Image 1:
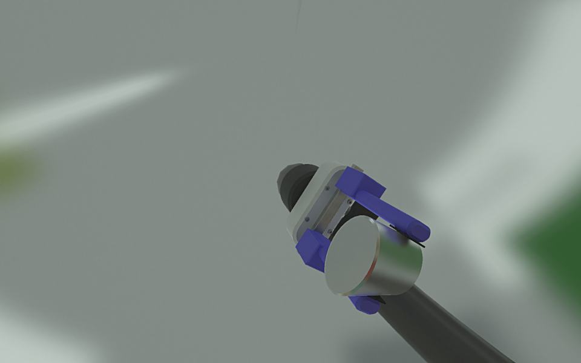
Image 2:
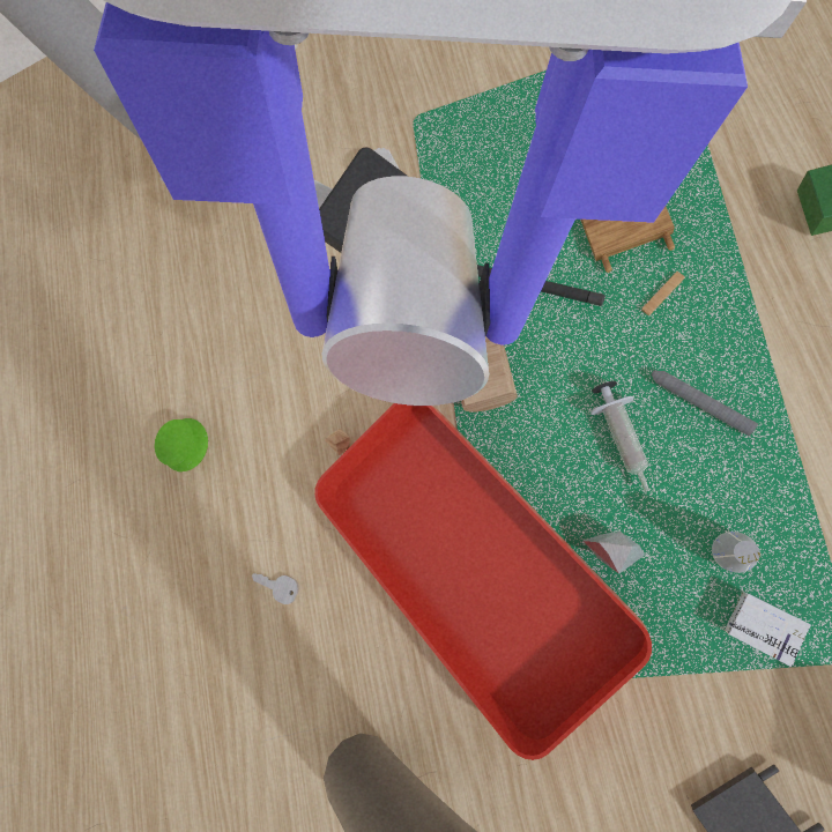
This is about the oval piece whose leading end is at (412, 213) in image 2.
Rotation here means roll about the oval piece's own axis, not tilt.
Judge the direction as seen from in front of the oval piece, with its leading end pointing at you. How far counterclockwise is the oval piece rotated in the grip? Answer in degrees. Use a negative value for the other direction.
9

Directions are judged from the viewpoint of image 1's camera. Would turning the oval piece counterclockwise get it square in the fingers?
No

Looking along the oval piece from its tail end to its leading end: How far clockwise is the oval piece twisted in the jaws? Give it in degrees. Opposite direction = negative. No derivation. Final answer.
9

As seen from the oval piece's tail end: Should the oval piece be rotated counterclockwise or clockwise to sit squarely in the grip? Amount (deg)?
9 degrees counterclockwise
